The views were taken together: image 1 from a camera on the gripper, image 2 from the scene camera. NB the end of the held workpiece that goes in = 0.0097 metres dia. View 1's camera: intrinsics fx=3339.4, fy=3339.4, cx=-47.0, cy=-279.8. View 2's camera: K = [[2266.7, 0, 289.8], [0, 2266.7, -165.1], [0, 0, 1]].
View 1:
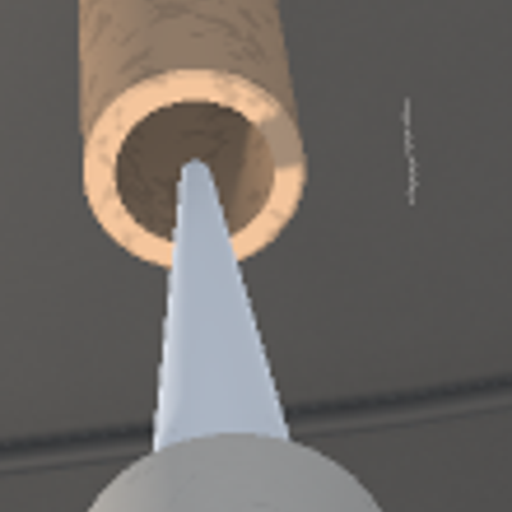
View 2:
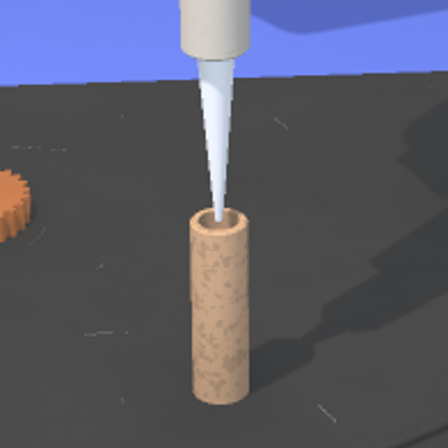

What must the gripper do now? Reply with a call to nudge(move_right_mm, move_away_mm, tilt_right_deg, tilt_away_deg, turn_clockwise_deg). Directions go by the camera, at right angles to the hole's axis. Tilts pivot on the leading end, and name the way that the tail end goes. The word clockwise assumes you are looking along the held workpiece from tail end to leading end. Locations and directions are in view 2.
nudge(-0.1, 0.0, 0, 0, 0)
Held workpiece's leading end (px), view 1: (195, 174)
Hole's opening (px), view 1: (194, 173)
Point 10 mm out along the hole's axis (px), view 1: (201, 241)
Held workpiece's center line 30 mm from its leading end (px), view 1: (217, 401)
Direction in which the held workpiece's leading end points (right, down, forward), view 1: [0.03, -0.31, 0.95]
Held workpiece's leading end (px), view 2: (218, 219)
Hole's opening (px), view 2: (218, 220)
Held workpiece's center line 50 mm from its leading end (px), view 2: (215, 39)
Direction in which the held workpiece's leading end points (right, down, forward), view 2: [0.01, 0.95, 0.31]
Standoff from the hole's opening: 0.2 mm
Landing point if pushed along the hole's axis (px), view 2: (218, 220)
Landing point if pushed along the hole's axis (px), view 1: (195, 173)
